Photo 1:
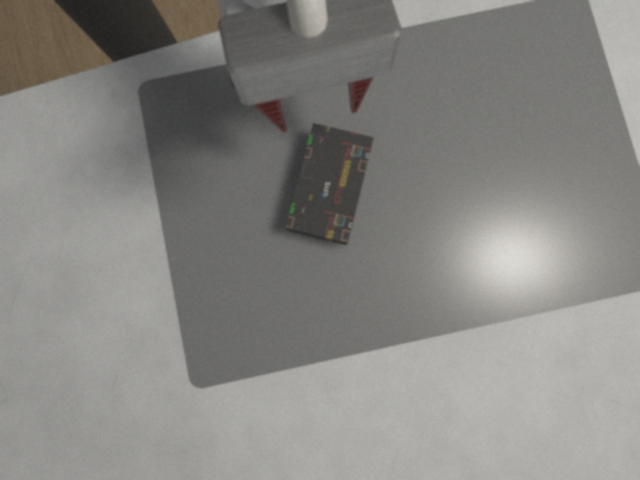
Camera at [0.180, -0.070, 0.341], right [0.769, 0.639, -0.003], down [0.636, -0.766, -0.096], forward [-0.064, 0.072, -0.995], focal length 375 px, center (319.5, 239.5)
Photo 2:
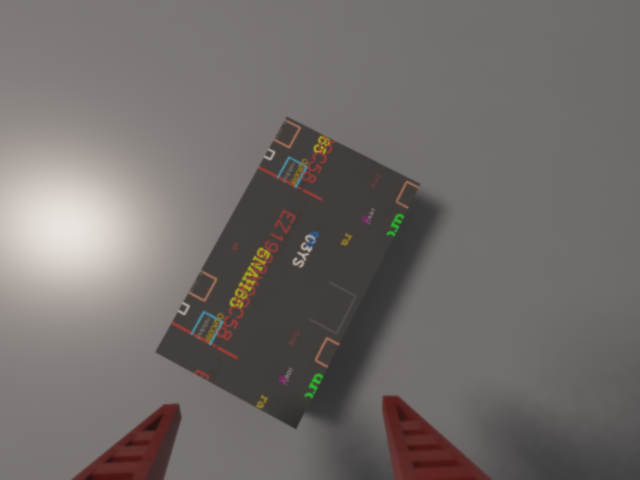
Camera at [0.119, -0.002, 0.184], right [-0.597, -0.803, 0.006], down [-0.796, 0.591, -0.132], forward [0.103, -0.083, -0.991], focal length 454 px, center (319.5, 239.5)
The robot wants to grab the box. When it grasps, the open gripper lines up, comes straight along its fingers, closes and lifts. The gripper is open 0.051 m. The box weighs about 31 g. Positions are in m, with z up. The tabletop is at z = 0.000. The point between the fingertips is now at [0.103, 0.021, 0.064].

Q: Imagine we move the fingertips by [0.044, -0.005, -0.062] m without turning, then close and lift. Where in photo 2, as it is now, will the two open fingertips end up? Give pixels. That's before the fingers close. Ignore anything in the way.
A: [175, 274] and [303, 270]

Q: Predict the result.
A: A finger hits the box on the way in.

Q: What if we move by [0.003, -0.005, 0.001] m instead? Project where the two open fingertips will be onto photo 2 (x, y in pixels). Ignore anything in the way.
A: [187, 388] and [389, 381]

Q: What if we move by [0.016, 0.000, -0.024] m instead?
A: [175, 349] and [340, 343]

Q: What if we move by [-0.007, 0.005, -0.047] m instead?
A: [221, 404] and [365, 399]

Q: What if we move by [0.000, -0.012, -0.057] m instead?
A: [252, 354] and [386, 349]
